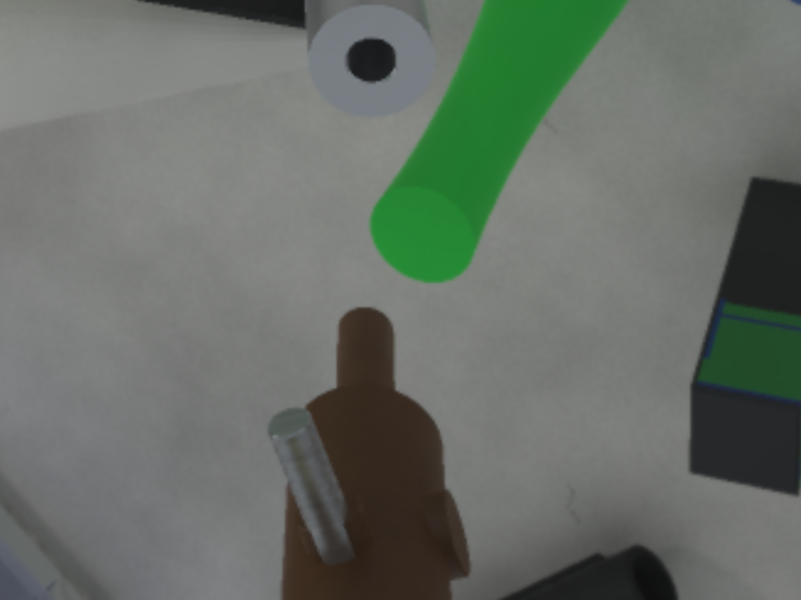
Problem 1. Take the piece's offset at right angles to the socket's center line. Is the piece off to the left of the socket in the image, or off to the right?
It's off to the left.
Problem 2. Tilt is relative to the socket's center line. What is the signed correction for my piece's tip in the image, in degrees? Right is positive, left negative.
-3°
